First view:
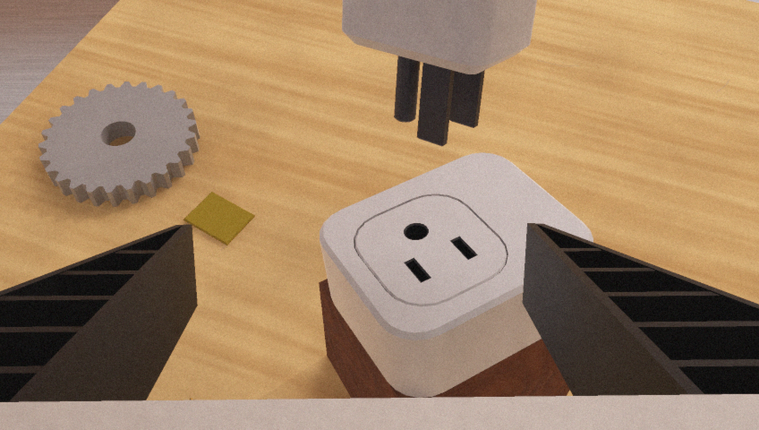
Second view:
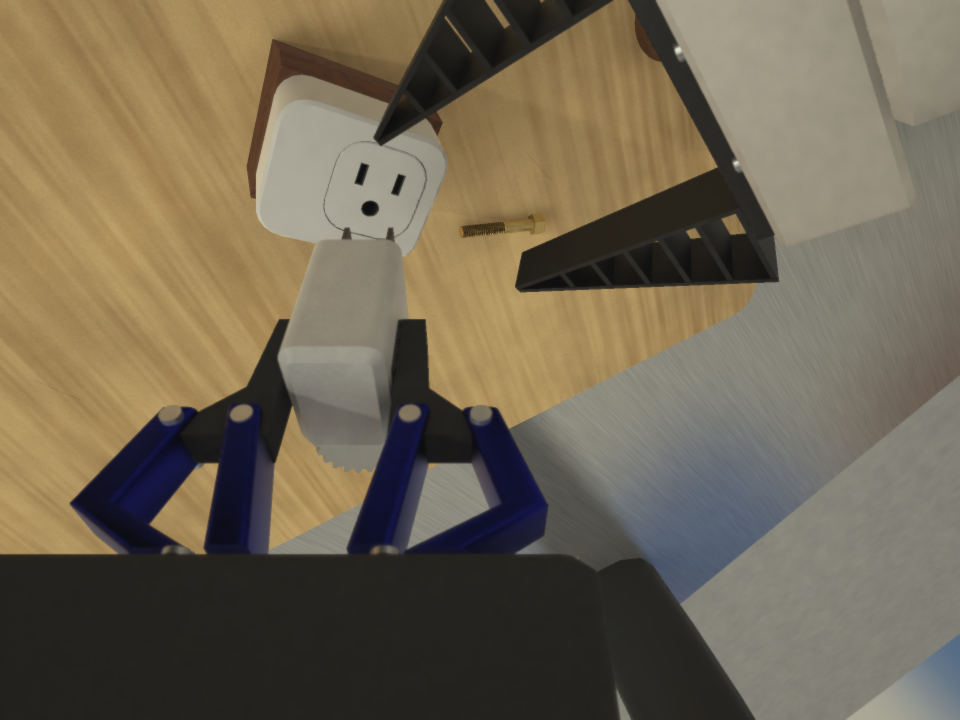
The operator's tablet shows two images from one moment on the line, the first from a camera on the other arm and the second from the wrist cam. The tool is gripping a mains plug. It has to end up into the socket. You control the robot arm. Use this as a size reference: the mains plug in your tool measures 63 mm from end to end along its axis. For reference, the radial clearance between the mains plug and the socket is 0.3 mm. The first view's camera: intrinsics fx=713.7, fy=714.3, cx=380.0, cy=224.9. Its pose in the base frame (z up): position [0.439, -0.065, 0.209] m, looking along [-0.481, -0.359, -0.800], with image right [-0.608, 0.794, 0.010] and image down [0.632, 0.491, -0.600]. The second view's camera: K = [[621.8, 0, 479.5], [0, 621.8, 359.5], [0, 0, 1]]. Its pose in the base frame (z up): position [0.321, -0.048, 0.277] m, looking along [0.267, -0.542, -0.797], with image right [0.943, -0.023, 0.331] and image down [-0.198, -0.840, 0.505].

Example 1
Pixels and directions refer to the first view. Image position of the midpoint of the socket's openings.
[429, 245]

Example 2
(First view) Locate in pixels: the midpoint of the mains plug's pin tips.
[427, 126]

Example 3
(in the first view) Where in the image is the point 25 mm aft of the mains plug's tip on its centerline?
[438, 7]

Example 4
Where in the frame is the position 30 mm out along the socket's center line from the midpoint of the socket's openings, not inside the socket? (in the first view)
[423, 143]

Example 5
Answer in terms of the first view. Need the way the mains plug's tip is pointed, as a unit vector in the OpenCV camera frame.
[-0.05, 0.86, 0.51]

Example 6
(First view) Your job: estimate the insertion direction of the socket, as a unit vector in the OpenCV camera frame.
[0.09, 0.72, 0.68]

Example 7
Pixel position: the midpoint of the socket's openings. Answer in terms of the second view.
[375, 193]

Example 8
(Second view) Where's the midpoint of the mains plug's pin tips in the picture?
[372, 250]

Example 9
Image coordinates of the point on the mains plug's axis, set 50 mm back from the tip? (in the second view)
[347, 367]

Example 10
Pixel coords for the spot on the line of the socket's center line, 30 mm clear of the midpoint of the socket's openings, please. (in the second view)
[389, 240]

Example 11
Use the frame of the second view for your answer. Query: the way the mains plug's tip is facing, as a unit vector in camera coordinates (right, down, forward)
[0.00, -0.70, 0.71]

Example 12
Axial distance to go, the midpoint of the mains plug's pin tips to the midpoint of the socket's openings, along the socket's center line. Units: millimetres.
30.1 mm

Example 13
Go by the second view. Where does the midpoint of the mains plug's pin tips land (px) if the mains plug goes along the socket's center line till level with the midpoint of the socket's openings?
[360, 202]

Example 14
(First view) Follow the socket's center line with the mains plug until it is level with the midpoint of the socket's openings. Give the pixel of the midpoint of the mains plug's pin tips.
[432, 228]

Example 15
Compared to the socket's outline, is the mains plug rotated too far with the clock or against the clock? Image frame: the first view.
against

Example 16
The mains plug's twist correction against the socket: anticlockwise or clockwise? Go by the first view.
The twist correction is clockwise.

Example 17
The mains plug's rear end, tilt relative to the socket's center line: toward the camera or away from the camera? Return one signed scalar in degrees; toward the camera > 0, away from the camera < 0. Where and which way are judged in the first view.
-13

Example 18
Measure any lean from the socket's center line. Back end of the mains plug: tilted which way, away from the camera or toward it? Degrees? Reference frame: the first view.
Away from the camera, 13°

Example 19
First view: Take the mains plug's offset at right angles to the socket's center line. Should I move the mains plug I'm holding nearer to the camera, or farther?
I should move it nearer.

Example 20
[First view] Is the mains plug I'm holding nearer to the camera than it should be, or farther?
It's farther than it should be.

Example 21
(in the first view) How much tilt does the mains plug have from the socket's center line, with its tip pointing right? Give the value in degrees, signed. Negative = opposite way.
-8

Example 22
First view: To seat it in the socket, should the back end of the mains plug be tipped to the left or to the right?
left

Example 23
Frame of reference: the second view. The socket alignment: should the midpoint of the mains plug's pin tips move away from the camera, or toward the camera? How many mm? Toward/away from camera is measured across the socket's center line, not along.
Toward, 1.8 mm

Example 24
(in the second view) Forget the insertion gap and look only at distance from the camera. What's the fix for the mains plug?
Move it toward the camera.
